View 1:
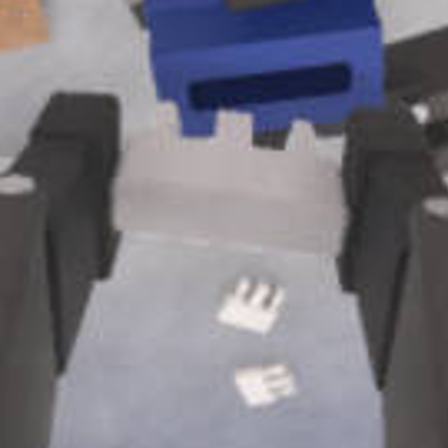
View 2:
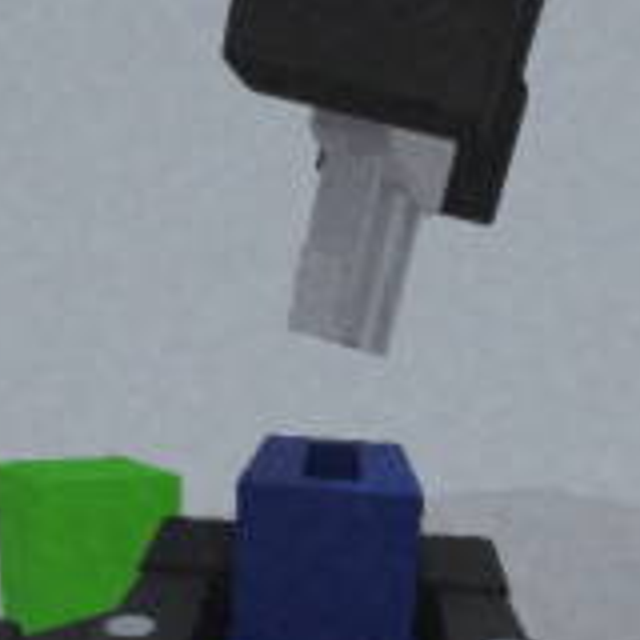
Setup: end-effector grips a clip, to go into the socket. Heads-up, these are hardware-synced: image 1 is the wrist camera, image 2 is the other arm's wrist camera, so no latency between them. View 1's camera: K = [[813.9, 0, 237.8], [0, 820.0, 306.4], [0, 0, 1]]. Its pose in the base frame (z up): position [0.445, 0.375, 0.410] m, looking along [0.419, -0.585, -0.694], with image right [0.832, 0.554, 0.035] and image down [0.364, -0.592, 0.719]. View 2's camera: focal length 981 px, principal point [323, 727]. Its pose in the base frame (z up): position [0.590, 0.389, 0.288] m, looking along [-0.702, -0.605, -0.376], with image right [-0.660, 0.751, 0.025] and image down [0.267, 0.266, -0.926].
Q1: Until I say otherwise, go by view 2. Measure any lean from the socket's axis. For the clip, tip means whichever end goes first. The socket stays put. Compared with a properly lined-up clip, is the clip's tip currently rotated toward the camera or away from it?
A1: The tip is rotated 2° toward the camera.
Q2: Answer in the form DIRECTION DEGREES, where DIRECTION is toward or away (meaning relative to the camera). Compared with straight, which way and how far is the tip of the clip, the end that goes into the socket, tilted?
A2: toward 2
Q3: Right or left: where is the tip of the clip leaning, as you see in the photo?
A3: left
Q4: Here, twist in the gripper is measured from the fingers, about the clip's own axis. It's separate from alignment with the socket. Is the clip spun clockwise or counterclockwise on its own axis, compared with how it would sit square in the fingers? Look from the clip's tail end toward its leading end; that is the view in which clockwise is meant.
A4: clockwise
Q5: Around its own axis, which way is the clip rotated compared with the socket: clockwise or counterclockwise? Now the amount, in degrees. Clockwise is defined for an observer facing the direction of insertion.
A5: clockwise, 15°
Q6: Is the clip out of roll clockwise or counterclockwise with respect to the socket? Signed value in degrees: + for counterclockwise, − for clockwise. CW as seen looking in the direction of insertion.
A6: -15
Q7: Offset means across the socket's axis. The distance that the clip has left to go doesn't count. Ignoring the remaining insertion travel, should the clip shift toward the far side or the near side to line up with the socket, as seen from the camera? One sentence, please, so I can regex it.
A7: It should shift toward the near side.
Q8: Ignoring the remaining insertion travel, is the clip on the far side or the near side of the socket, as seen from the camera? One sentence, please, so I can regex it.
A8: It is on the far side.
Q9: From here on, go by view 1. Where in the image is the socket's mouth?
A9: [269, 87]
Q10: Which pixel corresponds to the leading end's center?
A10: [233, 127]
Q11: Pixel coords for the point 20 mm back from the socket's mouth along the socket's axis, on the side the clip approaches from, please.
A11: [277, 145]
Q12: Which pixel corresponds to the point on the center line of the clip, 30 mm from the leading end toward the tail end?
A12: [229, 202]
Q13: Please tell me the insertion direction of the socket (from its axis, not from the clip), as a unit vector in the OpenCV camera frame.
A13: [-0.04, -0.69, 0.72]
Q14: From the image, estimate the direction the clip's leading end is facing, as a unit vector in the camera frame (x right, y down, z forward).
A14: [0.01, -0.55, 0.83]
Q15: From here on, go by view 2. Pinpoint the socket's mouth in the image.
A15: [332, 459]
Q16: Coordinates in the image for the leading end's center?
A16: [341, 344]
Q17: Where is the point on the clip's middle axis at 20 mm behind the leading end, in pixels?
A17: [385, 159]
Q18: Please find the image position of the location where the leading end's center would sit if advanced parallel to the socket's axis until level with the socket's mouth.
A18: [333, 451]
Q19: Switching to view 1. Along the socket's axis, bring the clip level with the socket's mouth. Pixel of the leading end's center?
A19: [231, 92]
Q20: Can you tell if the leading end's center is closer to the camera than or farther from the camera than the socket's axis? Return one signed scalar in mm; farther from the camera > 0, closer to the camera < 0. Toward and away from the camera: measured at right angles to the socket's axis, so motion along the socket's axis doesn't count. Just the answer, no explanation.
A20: 0.0
